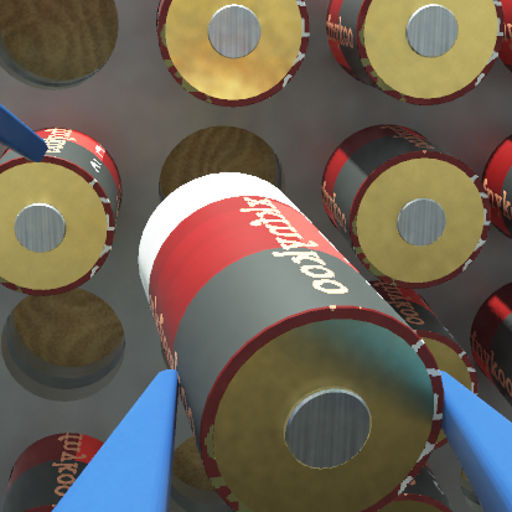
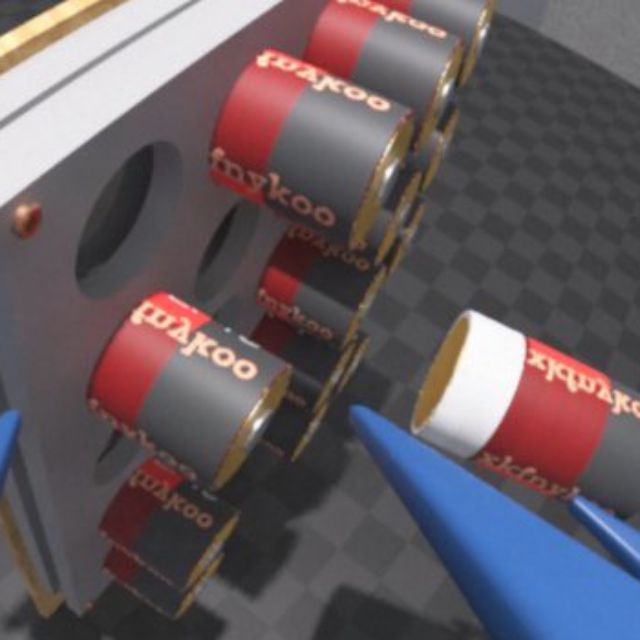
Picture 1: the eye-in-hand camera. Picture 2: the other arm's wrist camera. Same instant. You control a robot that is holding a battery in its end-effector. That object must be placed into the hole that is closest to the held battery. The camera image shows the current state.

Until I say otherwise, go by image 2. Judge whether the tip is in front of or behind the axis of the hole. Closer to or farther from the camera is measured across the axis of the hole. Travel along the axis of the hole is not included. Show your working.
Image 2: tip at (440, 371), hole at (228, 248)
Image 1: tip at (223, 254), hole at (222, 188)
Let g be the gap along the axis, d the offset away from image 2's camera, and s the offset downward in image 2
s ≈ 1.5 mm
In image 2 it looks 60.4 mm out along the axis: 0.95 g + 0.3 d = 60.4
In image 1 it looks 12.2 mm out along the axis: 0.25 g + 0.88 d + 0.41 s = 12.2
Solving: g = 65.3 mm, d = -5.4 mm
=> In front

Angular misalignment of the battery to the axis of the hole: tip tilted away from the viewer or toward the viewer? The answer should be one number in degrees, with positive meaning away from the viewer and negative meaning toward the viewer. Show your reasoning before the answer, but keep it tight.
If it were straight, the battery would be seen about 93° from end-on
It's seen about 101° from end-on
Its back end leans 101 - 93 = 8° away from the viewer, so its tip points toward the viewer
=> -8
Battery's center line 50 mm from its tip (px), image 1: (300, 382)
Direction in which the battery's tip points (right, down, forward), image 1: [-0.20, -0.28, 0.94]
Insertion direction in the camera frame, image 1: [-0.06, -0.22, 0.97]
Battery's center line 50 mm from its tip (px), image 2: (603, 448)
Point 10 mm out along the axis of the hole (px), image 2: (260, 265)
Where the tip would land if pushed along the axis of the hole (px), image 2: (221, 250)
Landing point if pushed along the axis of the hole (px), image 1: (205, 178)
